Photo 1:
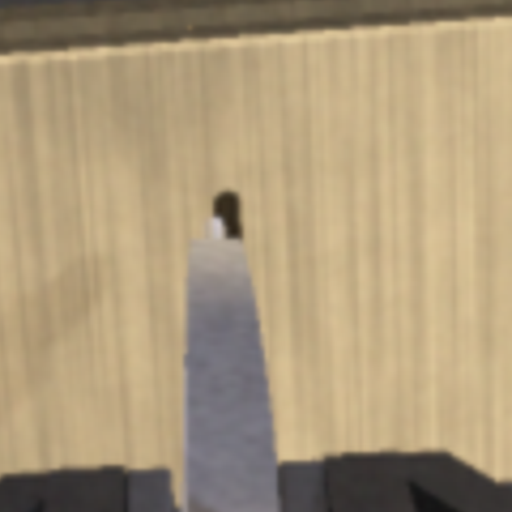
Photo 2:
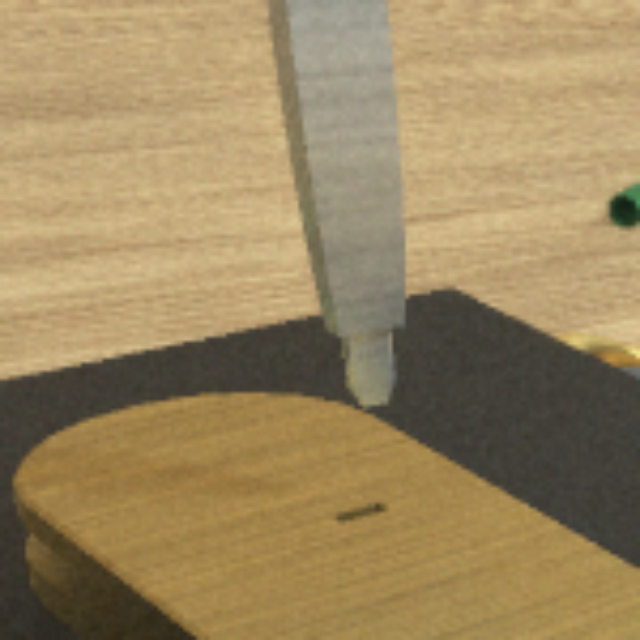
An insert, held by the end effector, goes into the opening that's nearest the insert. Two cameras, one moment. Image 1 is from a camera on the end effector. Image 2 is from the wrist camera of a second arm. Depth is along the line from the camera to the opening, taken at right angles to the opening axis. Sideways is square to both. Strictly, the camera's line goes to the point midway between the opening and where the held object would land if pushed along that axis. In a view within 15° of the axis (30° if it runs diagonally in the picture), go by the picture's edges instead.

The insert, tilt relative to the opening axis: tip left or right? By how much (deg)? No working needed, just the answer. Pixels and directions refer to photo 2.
Right, 1°

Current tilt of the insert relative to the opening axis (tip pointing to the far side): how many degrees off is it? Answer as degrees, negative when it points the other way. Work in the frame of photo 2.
-3

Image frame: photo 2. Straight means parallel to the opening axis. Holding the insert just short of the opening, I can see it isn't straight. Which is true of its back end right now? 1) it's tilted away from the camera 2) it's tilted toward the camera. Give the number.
1

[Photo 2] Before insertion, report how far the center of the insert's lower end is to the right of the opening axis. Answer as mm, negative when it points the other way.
1.9

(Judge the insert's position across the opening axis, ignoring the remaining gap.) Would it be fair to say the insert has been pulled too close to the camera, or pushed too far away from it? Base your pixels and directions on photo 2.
pushed

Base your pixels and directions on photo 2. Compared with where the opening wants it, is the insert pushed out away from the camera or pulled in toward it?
Pushed out

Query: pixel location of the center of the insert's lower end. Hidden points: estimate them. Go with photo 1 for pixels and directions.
x=211, y=238

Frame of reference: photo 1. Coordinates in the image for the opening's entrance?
x=228, y=225

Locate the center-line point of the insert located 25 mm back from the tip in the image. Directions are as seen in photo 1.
x=224, y=460

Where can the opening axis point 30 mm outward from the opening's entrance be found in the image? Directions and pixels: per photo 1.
x=281, y=481

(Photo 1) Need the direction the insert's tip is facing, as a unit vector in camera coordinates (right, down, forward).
[0.01, -0.36, 0.93]

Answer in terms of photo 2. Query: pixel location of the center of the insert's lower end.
x=374, y=403

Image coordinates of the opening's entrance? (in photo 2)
x=361, y=513

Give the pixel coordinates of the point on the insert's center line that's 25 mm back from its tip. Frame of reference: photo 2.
x=337, y=85

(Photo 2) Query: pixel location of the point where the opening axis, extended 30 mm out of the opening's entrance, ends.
x=321, y=140

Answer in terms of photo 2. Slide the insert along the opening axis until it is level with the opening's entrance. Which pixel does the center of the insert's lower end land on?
x=384, y=498

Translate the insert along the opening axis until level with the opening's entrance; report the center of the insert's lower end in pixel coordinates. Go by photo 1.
x=201, y=182
